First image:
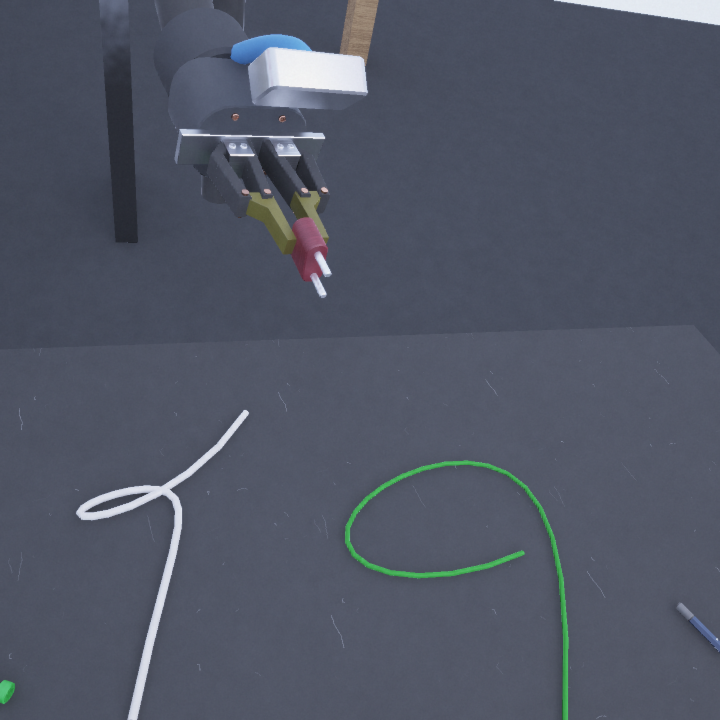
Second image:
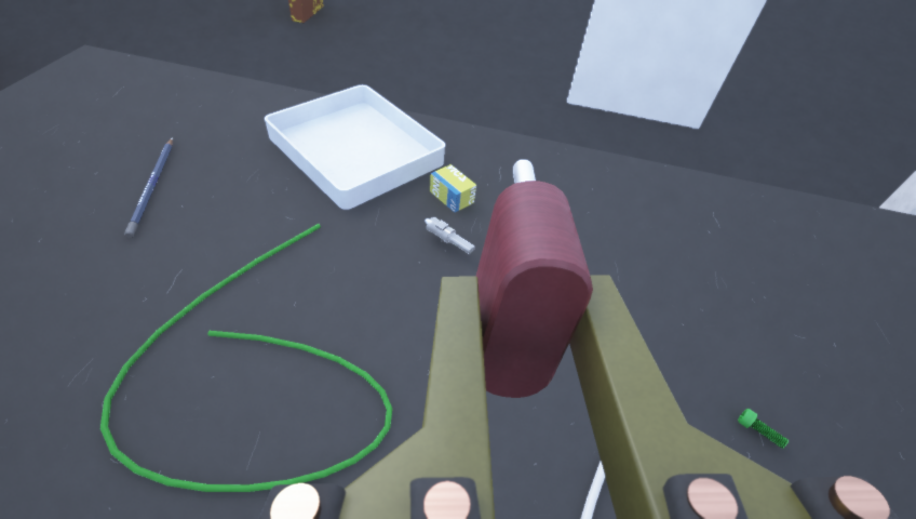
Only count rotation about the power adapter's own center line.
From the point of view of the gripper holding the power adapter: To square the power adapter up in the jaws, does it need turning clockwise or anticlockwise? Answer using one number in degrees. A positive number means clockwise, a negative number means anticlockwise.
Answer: -10
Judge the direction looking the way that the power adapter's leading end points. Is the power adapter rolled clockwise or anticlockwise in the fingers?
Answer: Clockwise
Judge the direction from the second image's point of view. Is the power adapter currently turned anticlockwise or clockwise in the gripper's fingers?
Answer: Clockwise
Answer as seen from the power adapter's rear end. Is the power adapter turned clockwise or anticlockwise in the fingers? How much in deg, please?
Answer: Clockwise, 10 degrees
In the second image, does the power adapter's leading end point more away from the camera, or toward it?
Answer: Away
